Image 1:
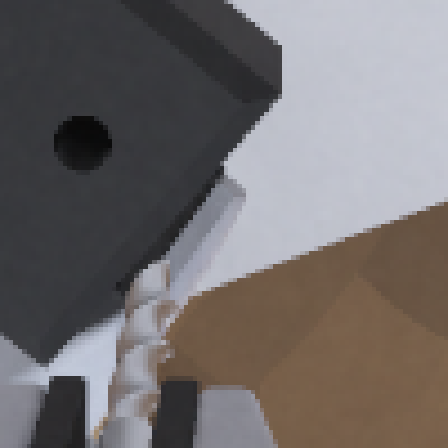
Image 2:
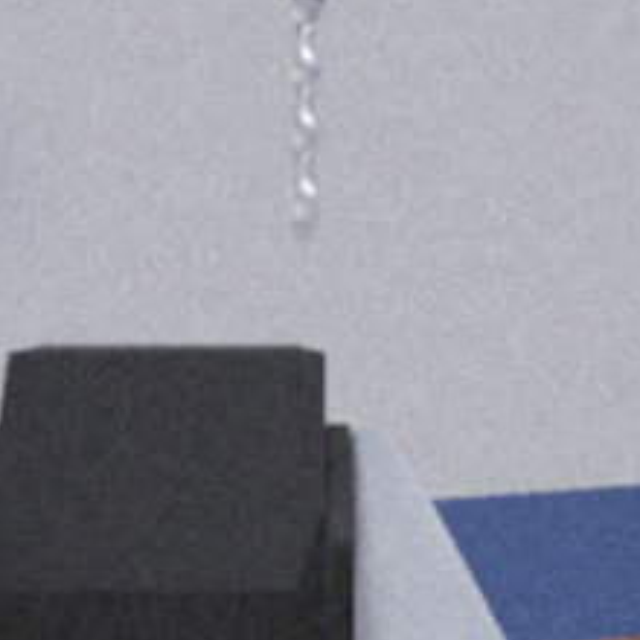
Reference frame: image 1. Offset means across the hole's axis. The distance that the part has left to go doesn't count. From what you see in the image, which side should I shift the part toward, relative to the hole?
The left

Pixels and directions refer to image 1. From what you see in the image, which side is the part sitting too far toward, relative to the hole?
The right

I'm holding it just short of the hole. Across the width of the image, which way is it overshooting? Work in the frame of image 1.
To the right.

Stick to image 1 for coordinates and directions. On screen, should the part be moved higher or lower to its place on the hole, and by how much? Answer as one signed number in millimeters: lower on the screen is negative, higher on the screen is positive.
+5 mm
